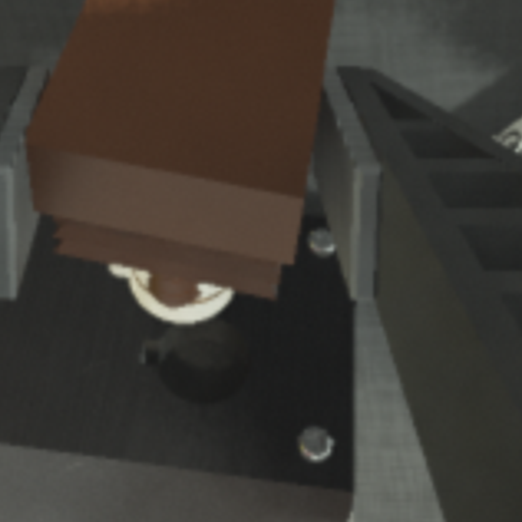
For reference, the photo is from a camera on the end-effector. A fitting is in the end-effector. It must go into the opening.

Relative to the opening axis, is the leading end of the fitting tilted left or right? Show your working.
Leading end at (182,277)
30 mm back along its center line: (193,112)
If it were straight, that would be at (182,115)
The difference has a component of 11.0 px right
At about 9.1 px/mm, that's 11.0 / 9.1 = 1.2 mm
Its rear end leans asin(1.2 / 30) = 2° that way, so its leading end points left
Answer: Left

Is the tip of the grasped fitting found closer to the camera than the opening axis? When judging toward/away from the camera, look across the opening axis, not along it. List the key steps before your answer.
Leading end at (182,277), opening at (202,358)
Gap along the axis ≈ 27.1 mm
Pushed straight in, it lands at (182,389)
Its miss has a component of 31.5 px closer to the camera
Scale that way ≈ 6.47 px/mm
Offset = 31.5 / 6.47 = 4.9 mm
Answer: Yes

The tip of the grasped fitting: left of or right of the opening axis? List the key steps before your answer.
Leading end at (182,277), opening at (202,358)
Gap along the axis ≈ 27.1 mm
Pushed straight in, it lands at (182,389)
Its miss has a component of 19.9 px left
Scale that way ≈ 6.9 px/mm
Offset = 19.9 / 6.9 = 2.9 mm
Answer: Left

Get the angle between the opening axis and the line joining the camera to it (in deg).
31°

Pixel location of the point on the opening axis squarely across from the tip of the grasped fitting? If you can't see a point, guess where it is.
(205,245)
